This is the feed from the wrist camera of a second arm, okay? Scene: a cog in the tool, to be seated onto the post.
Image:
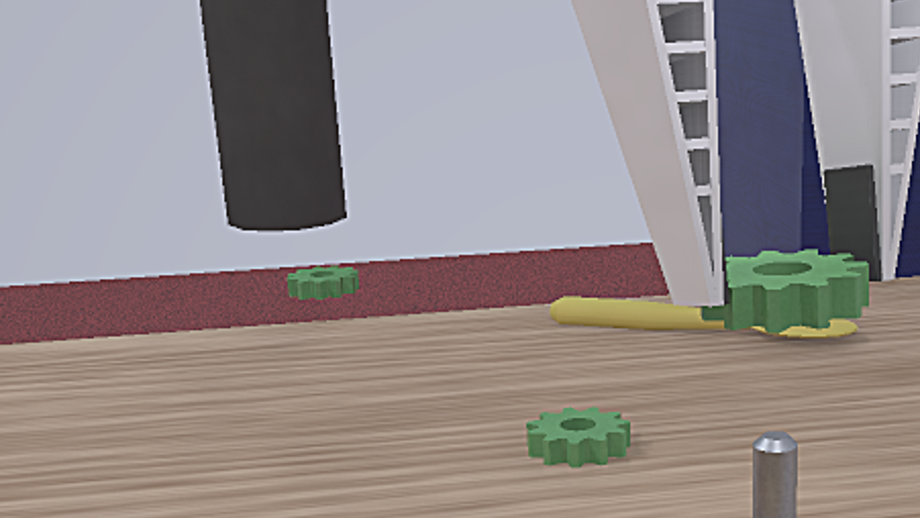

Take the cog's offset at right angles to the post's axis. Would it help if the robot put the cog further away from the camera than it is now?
Yes
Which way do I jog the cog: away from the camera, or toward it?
away
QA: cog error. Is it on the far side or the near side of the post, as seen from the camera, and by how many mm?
Near side, 12.1 mm
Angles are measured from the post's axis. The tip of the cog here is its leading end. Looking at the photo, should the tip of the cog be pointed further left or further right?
It should be pointed further left.
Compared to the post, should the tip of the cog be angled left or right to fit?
Left.
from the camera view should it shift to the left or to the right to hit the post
to the left
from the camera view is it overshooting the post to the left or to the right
to the right
